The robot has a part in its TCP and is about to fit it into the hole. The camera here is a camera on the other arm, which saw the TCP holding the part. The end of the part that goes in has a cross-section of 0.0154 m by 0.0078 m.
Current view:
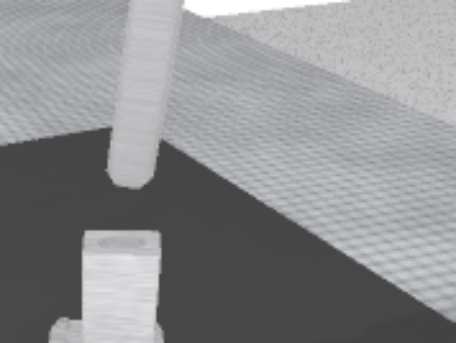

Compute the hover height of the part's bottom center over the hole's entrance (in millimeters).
23.3
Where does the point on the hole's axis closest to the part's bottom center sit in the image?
(124, 178)
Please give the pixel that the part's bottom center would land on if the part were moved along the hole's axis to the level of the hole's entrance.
(124, 249)
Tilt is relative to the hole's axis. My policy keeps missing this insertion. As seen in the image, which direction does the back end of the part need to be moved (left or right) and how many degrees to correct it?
Left, 6.0 degrees
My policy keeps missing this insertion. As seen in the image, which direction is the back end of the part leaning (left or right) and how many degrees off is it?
Right, 6.0 degrees
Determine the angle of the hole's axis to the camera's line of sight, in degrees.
64.5
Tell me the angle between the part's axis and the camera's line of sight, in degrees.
69.1
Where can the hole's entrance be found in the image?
(121, 242)
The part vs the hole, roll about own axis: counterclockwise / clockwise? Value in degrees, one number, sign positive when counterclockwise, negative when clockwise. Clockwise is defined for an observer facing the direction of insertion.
-7.8
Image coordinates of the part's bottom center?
(128, 184)
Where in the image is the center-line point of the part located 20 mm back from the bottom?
(137, 123)
